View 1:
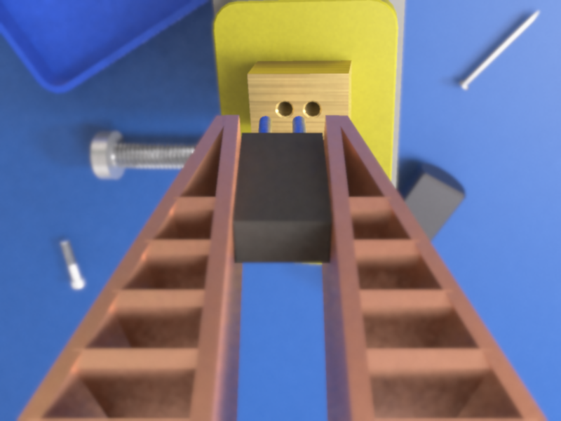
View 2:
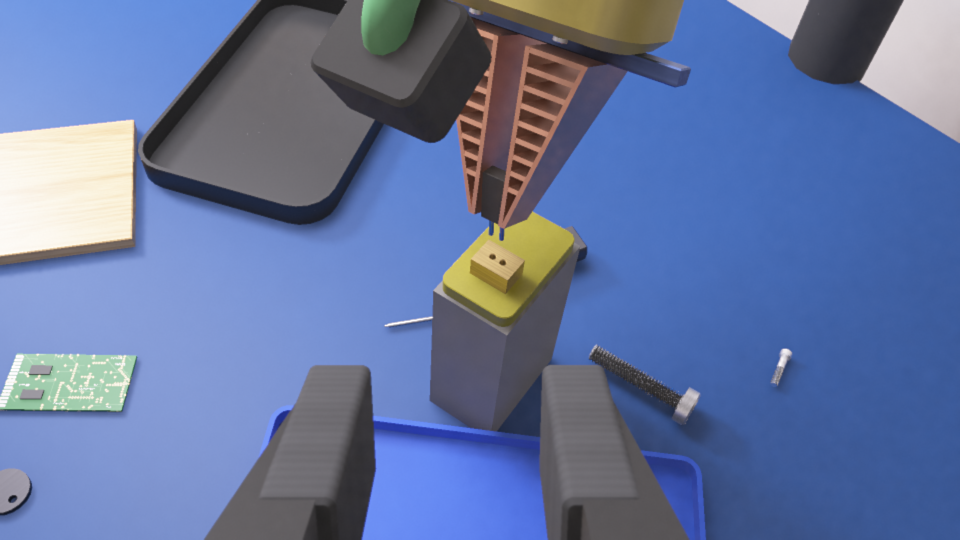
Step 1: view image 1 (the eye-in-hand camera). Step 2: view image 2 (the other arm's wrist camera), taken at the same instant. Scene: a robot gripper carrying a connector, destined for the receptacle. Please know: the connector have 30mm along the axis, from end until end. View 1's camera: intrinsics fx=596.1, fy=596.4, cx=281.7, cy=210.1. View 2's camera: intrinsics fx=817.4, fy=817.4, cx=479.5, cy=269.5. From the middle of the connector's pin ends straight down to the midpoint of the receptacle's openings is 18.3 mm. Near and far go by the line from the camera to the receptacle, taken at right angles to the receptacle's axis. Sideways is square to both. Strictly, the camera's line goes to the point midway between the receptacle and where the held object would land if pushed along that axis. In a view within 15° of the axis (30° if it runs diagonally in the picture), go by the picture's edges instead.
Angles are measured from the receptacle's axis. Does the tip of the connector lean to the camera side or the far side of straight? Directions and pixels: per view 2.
It leans to the camera side, by 12°.
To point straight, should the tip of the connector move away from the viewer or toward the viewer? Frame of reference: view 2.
away
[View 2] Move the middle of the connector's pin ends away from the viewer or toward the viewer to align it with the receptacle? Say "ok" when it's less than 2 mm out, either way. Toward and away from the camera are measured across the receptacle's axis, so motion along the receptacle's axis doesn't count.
Away
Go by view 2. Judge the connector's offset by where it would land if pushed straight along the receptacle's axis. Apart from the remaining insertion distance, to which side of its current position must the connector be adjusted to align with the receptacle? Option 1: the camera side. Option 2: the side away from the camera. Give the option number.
2
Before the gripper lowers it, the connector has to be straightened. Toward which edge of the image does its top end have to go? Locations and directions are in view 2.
Right
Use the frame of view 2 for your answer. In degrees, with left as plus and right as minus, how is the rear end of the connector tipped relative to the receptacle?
+3°
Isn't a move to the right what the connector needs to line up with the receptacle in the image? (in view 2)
Yes
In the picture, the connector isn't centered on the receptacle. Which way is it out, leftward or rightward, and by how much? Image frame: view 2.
Leftward, 2 mm
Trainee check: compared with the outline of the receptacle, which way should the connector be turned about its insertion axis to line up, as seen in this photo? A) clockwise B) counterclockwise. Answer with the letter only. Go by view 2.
B
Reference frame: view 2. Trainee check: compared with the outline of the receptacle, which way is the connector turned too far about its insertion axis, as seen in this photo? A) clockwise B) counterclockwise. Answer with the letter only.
A
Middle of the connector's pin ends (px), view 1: (282, 121)
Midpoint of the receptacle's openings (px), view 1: (298, 109)
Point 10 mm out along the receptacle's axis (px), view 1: (290, 128)
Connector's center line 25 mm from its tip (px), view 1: (282, 219)
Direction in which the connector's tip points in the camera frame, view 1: [0.00, -0.59, 0.81]
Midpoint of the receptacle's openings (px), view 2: (497, 259)
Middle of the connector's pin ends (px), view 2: (496, 236)
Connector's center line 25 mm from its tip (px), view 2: (499, 183)
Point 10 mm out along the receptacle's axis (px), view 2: (500, 244)
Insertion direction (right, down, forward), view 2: [-0.06, 0.61, 0.79]
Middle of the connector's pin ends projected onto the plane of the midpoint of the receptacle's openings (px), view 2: (492, 265)
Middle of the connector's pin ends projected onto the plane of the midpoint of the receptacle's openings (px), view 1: (297, 88)
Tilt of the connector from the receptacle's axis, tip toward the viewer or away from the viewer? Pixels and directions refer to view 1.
Toward
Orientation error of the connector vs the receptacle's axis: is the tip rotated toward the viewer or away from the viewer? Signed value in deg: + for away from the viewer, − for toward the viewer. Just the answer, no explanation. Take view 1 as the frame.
-4
